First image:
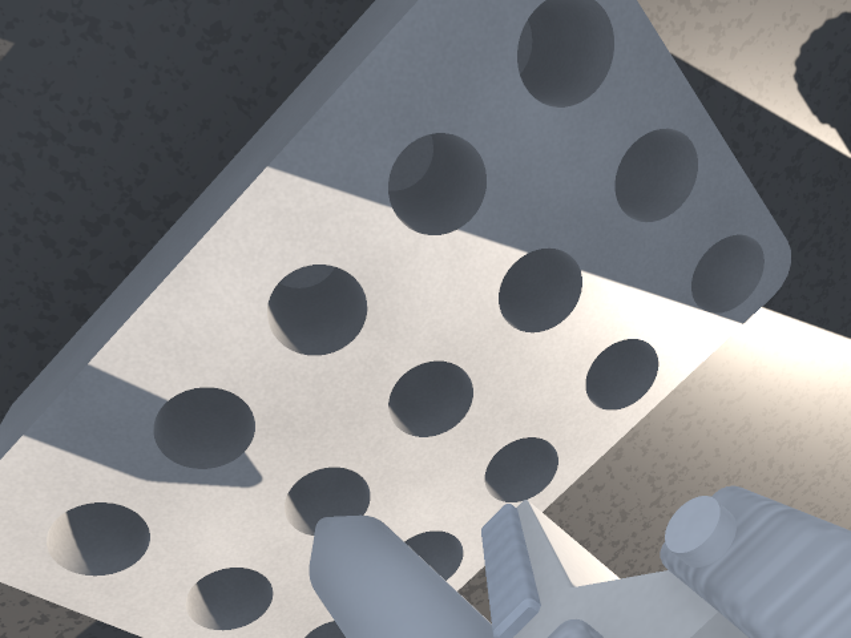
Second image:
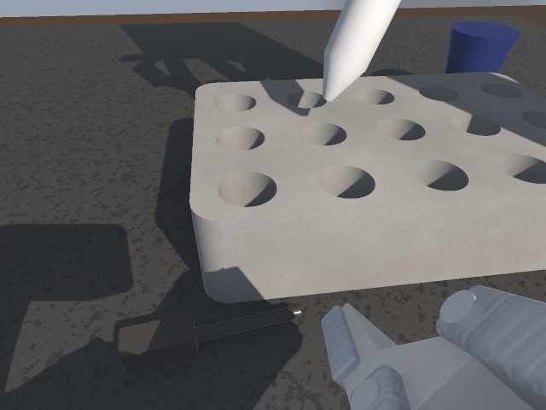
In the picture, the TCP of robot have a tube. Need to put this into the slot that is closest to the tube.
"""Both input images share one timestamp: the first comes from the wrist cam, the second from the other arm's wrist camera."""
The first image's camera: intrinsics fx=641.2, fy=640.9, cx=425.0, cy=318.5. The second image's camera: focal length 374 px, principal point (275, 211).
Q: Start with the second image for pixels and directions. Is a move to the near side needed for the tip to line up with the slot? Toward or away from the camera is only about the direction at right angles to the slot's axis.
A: Yes
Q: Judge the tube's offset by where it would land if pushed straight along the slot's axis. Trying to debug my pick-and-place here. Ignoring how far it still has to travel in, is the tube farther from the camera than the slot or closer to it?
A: Farther
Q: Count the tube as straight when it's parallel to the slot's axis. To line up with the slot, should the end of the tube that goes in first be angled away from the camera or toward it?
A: away
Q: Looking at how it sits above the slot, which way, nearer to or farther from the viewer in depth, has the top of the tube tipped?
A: Away from the viewer
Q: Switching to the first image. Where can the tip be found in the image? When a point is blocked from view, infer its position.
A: (325, 527)
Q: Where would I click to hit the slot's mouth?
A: (328, 502)
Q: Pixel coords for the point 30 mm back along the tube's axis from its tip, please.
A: (392, 606)
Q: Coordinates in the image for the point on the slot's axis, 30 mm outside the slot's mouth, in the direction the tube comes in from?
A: (352, 618)
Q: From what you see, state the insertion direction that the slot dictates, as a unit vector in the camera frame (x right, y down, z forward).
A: [-0.27, -0.41, 0.87]
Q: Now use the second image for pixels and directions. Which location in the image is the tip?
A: (327, 98)
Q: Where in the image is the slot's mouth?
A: (322, 133)
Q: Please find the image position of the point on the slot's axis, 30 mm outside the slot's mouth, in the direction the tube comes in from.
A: (331, 50)
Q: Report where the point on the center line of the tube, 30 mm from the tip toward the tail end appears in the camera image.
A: (367, 13)
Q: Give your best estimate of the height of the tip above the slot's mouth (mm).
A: 11.7 mm
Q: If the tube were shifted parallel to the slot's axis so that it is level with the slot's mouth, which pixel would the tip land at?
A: (324, 127)
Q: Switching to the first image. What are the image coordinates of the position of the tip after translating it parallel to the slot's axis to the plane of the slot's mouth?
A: (318, 488)
